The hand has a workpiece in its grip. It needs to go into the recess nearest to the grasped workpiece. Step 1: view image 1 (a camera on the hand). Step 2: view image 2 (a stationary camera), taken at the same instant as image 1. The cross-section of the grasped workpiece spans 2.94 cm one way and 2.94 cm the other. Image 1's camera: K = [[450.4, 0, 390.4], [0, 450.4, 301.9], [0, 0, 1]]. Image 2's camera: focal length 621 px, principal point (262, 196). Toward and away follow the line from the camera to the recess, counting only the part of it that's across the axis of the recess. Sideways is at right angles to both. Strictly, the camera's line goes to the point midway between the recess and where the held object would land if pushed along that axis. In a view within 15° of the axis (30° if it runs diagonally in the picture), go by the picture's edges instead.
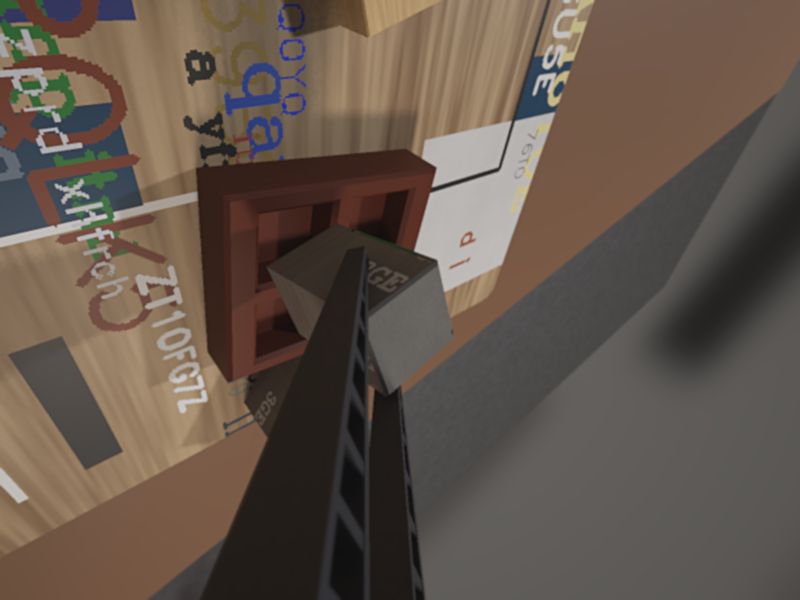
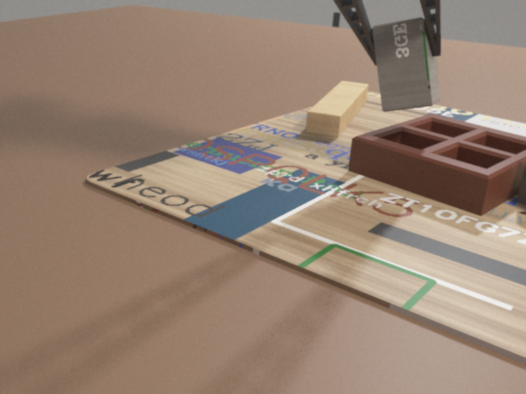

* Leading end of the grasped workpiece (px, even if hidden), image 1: (316, 278)
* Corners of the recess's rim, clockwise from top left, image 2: (376, 135), (402, 127), (444, 139), (419, 148)
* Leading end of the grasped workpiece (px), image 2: (411, 106)
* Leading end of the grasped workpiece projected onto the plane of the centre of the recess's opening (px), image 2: (406, 138)
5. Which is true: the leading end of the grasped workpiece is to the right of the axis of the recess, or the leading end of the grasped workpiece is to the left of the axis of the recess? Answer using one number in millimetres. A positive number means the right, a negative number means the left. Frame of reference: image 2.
-2.2
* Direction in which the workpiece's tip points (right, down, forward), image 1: [-0.65, -0.33, 0.69]
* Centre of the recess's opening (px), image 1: (297, 246)
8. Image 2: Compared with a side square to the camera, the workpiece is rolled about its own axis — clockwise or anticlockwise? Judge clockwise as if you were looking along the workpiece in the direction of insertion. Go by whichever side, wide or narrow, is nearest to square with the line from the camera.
Clockwise
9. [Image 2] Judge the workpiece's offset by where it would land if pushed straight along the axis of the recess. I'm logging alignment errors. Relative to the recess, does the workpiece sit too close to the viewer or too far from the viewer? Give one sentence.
It sits too close to the viewer.
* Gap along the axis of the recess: 20.7 mm
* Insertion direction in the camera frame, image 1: [-0.63, -0.57, 0.53]
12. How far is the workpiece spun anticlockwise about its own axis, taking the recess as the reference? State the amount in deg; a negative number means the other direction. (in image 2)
19
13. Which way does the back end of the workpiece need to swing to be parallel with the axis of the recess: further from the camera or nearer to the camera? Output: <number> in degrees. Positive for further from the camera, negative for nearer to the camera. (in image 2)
-7
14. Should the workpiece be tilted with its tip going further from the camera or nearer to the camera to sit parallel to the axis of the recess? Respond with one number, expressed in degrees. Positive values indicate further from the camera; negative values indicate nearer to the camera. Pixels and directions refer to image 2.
7
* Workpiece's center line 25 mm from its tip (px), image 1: (358, 301)
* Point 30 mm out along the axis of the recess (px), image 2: (418, 90)
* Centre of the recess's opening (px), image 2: (410, 137)
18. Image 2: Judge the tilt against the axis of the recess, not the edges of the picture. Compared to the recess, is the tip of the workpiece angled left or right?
Right.
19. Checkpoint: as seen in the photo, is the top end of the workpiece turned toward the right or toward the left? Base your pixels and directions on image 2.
left
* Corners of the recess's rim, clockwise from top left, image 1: (262, 216), (336, 204), (326, 269), (259, 288)
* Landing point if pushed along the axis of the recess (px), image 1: (286, 248)
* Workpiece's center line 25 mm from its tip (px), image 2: (407, 64)
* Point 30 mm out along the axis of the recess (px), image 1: (342, 289)
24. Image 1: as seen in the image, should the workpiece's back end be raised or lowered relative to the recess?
it should be lowered.
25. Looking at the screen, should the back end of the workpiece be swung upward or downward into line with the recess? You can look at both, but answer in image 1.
downward
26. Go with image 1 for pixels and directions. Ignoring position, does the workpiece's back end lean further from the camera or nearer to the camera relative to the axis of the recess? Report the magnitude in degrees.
13 deg nearer
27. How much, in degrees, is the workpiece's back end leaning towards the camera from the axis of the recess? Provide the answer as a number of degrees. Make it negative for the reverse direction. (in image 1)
13
